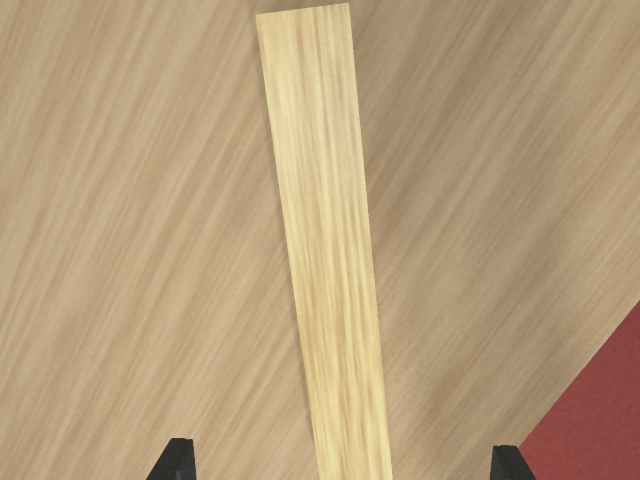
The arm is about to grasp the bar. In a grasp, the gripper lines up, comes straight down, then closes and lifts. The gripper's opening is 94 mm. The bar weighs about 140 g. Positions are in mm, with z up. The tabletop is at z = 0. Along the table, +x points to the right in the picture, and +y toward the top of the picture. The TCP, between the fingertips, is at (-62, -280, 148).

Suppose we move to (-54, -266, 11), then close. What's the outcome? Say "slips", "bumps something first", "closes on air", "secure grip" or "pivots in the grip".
secure grip

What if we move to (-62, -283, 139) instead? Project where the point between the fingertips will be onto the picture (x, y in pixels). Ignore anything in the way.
(341, 455)

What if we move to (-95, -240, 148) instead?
(232, 353)

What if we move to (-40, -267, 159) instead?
(414, 457)

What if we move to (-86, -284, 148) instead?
(264, 475)
